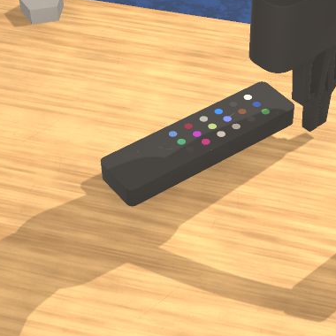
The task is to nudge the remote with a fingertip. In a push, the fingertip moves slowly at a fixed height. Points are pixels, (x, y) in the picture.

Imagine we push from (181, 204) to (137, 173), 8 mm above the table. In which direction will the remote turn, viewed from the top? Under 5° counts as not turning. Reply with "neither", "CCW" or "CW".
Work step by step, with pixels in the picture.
In the picture, it goes mostly left.
The center of mass is at (200, 140).
The push's line passes below the center of mass.
Pushing left, below the center of mass, turns it clockwise.
Answer: CW
